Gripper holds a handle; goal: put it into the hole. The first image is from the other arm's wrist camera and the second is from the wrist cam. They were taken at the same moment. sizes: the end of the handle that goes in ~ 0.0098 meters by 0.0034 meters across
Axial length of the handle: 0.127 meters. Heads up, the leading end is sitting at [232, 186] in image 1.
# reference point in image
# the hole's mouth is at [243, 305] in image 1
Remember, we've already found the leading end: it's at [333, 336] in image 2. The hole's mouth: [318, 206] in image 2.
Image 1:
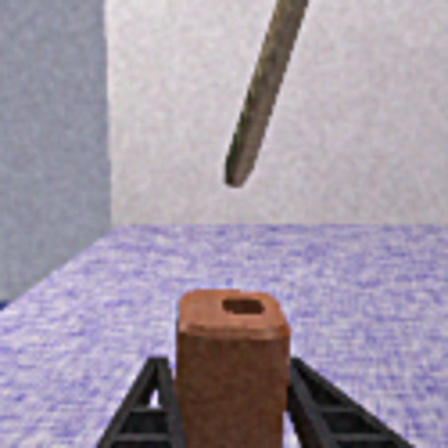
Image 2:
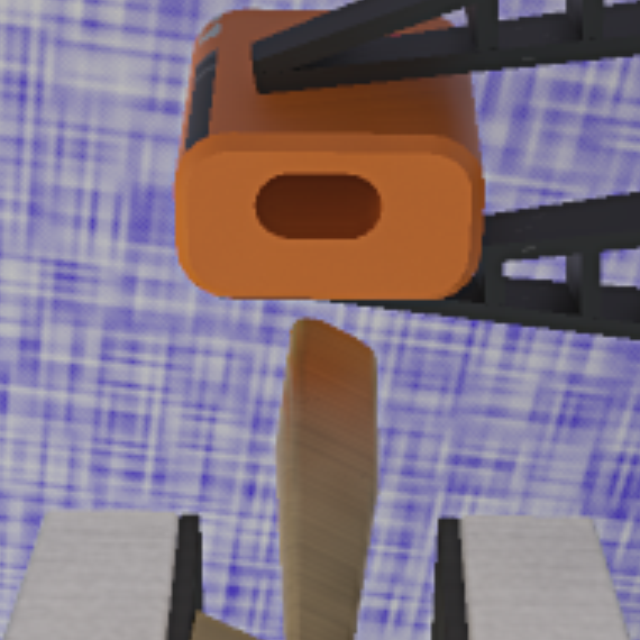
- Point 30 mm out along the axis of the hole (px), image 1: [252, 150]
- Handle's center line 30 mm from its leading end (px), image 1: [285, 24]
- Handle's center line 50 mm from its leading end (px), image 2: [326, 489]
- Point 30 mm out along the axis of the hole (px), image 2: [316, 339]
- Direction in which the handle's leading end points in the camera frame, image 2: [0.02, -0.38, 0.93]
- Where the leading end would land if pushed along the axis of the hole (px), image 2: [334, 233]
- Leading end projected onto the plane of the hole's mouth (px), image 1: [226, 307]
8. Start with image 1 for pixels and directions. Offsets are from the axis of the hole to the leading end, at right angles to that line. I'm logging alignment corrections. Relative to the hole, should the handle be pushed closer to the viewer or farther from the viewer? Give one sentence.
It should be pushed farther from the viewer.
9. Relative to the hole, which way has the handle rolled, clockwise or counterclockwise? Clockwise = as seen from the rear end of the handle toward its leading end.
Clockwise
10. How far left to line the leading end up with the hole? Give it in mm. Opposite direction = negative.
-3
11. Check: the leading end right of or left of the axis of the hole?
Left
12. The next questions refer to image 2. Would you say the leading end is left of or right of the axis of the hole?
Right
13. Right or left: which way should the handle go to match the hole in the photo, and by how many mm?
Left, 2 mm
